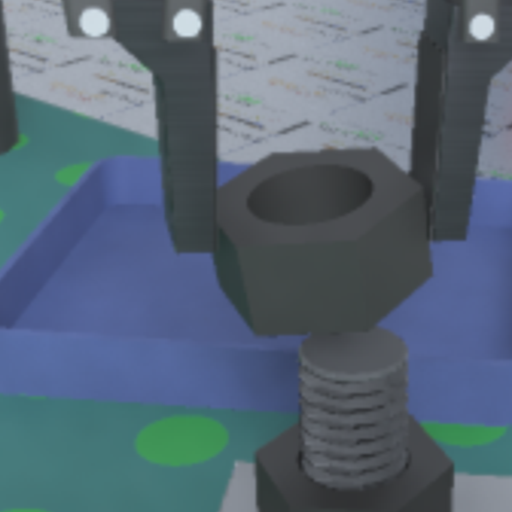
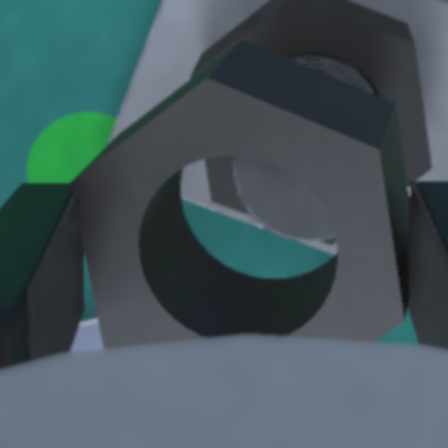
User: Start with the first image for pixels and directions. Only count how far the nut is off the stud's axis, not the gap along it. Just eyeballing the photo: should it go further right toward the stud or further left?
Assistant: It should go further right.
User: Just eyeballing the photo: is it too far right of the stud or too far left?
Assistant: It's too far left.
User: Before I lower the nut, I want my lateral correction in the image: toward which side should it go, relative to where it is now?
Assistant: The right.
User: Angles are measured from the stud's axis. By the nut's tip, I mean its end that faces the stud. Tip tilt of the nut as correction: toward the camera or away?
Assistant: As correction, the tip should be tilted 5° toward the camera.
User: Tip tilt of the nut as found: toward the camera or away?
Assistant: As found, the tip is tilted 5° away from the camera.
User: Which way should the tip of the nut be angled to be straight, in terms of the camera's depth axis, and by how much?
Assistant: Toward the camera, 5°
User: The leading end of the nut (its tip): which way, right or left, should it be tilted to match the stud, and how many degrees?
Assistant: Left, 8°
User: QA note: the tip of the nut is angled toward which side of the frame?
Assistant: Right
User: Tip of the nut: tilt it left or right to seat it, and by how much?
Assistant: Left by 8°
